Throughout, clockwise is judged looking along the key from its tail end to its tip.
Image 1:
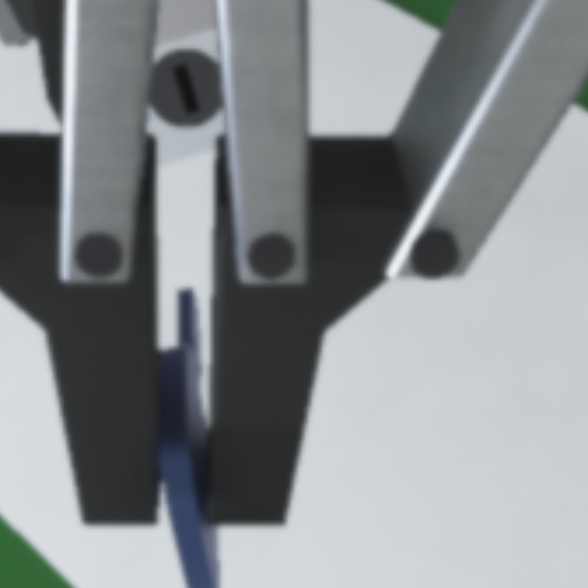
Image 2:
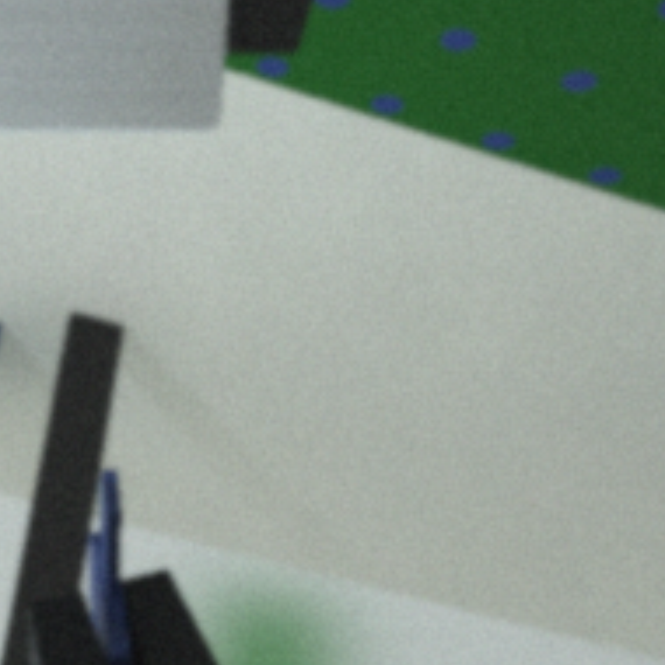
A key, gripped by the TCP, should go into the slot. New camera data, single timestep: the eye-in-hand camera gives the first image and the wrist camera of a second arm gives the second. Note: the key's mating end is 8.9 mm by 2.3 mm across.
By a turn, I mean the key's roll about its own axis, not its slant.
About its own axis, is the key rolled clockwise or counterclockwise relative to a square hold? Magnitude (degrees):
10 degrees counterclockwise

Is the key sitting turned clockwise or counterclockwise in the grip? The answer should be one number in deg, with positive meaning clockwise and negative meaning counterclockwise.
-10
